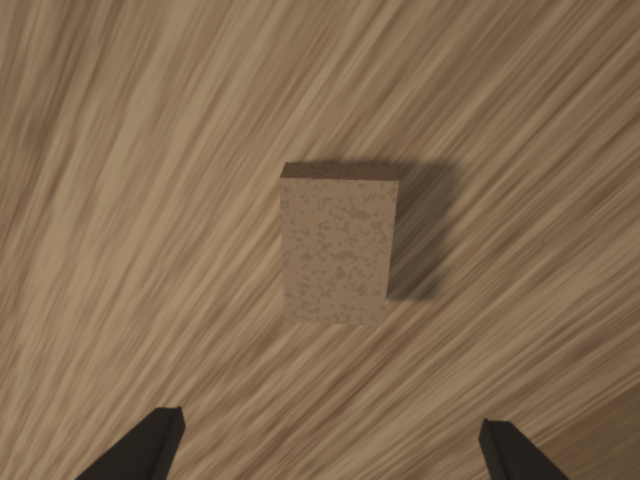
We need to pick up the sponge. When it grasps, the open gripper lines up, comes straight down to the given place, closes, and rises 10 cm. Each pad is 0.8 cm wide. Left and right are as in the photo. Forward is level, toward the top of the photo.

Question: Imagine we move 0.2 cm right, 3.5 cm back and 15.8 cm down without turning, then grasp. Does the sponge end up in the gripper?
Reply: Yes

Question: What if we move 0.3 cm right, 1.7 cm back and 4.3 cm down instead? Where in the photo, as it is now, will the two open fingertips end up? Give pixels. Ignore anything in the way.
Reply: (238, 349) and (442, 356)
